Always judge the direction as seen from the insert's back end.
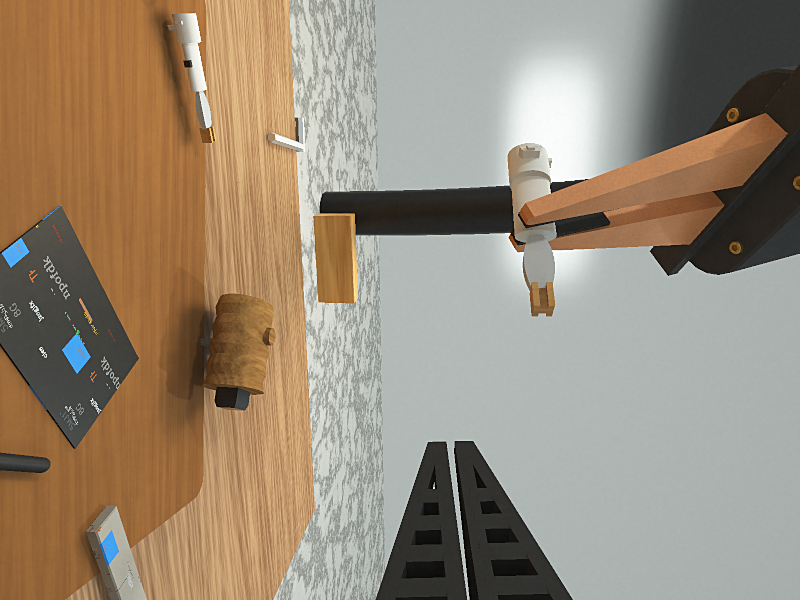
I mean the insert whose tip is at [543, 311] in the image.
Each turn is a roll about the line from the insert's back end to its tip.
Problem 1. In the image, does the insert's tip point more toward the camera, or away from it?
toward
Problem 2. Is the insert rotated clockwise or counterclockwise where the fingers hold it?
clockwise
